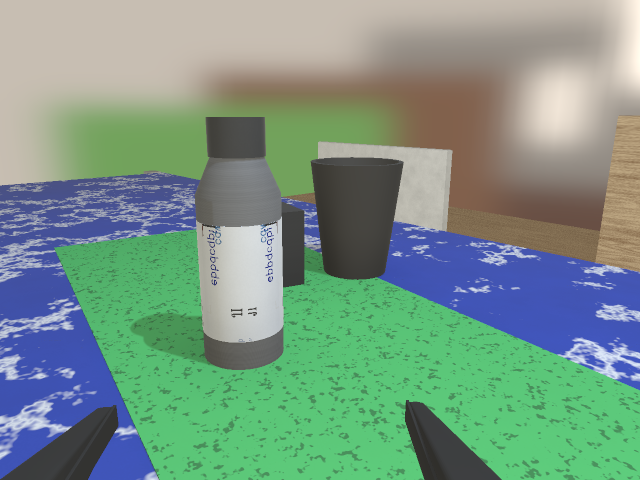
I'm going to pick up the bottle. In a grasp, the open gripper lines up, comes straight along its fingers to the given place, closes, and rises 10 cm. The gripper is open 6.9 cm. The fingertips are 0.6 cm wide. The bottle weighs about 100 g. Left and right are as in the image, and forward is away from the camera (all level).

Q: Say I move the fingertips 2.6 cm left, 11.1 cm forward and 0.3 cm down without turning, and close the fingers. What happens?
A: The fingers miss it, and close on air.

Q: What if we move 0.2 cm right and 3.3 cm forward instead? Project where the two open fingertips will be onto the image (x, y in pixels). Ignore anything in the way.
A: (167, 350) and (393, 347)

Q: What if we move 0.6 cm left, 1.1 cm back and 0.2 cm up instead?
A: (67, 438) and (388, 432)

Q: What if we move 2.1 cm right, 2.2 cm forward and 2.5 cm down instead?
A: (228, 442) and (458, 438)

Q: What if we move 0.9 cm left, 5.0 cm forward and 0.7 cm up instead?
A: (151, 305) and (355, 303)

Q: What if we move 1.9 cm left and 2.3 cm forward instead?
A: (84, 366) and (326, 362)
